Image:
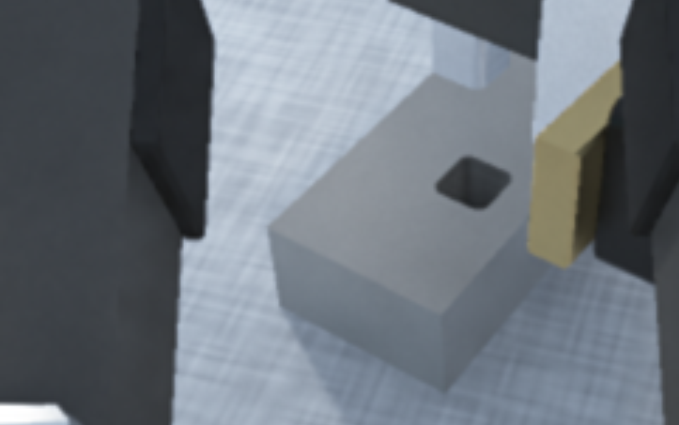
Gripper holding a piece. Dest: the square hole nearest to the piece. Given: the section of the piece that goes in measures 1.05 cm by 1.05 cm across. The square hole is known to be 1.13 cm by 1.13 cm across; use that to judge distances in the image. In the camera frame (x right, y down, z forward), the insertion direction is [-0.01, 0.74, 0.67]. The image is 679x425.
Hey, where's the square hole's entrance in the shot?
[473, 182]
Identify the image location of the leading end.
[470, 66]
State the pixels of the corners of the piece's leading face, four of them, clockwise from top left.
[426, 69], [462, 41], [514, 62], [479, 92]
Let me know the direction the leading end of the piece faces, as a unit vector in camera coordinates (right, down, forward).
[-0.06, 0.80, 0.60]
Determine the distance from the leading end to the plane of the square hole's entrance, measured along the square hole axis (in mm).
27.4
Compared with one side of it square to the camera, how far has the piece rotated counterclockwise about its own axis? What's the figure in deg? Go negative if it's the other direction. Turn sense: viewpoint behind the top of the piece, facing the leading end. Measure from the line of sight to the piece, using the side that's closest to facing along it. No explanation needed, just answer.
-33
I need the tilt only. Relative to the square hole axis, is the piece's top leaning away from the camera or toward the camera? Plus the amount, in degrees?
5° away
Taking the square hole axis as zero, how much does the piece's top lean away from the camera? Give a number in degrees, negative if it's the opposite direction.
5
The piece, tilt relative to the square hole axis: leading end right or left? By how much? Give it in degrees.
3° left
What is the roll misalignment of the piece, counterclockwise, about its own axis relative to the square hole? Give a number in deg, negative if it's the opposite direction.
0
